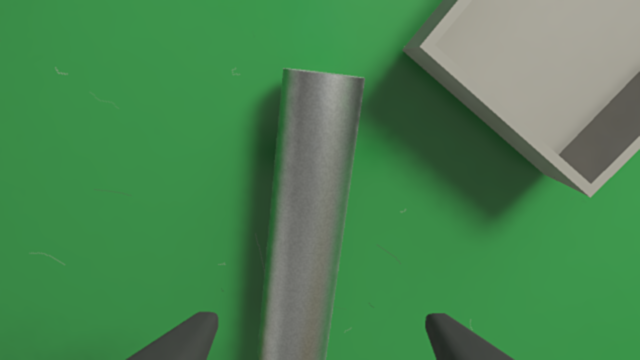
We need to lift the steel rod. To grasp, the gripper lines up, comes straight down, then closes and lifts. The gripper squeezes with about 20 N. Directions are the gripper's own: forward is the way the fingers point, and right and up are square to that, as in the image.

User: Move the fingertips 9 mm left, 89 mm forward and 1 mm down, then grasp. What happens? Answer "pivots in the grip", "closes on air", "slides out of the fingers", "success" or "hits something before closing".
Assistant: success

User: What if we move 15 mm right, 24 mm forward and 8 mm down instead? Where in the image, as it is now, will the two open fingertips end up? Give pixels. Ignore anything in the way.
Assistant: (279, 302) and (451, 303)
